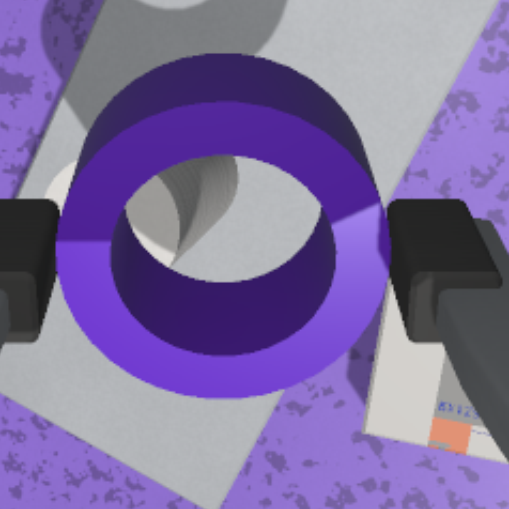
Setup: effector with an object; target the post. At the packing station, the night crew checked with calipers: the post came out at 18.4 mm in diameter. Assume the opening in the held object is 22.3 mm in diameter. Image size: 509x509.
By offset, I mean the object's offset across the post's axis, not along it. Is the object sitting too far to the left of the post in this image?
No

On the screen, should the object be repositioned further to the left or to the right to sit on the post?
It should be repositioned further to the left.

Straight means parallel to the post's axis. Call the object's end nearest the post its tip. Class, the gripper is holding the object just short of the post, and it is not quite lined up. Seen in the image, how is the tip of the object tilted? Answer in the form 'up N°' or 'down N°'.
up 13°

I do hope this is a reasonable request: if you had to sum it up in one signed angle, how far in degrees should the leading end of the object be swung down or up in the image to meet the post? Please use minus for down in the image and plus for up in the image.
-13°

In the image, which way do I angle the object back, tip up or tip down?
Tip down

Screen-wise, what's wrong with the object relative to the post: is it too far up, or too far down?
It's too far up on the screen.

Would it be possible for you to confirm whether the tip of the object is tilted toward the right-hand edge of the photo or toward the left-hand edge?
It is tilted toward the left-hand edge.

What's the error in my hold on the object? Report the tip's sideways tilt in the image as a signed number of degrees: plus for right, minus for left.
-12°

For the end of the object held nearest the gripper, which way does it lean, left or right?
right
